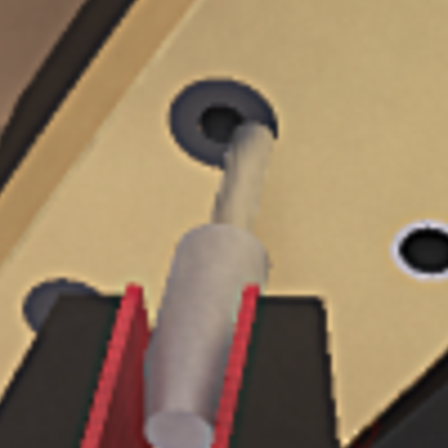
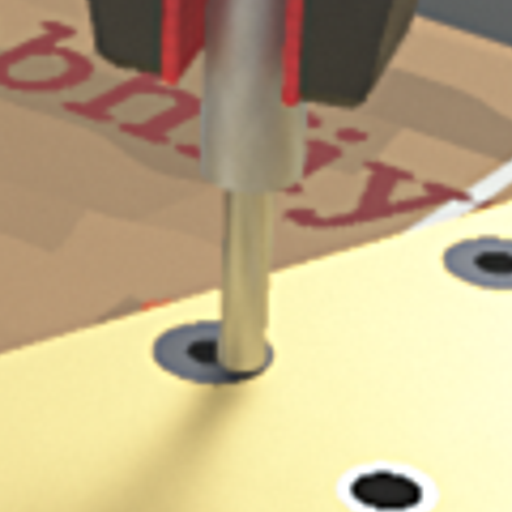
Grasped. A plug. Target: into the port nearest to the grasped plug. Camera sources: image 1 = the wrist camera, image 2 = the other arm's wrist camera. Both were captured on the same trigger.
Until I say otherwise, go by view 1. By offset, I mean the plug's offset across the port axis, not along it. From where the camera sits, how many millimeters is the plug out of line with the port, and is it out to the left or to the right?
3.1 mm, to the right
